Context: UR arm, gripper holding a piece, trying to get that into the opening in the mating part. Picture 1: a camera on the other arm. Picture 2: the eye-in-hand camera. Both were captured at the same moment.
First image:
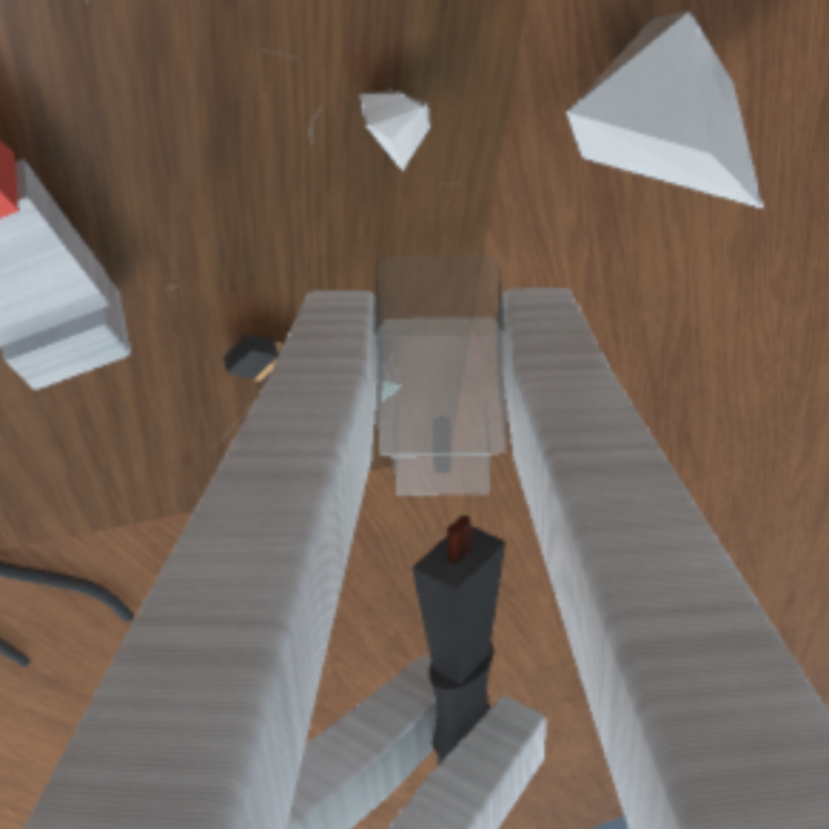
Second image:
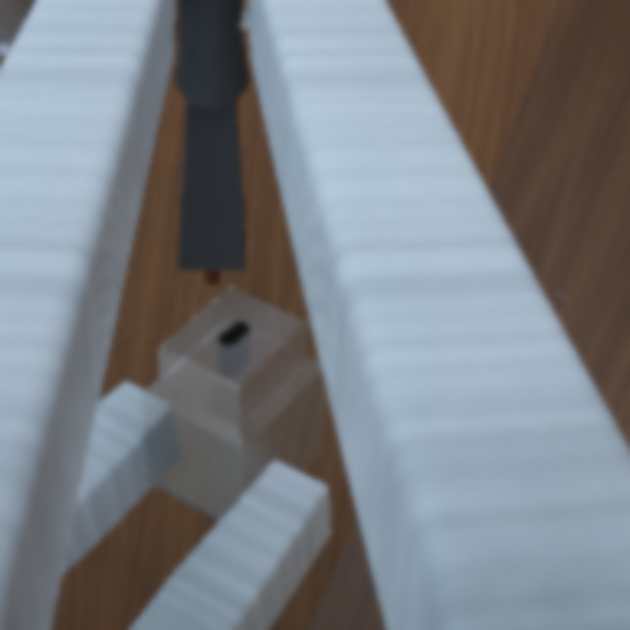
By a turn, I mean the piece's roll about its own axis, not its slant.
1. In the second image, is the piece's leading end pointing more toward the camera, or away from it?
Away
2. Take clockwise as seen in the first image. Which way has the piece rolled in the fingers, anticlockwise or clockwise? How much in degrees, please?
0.0°
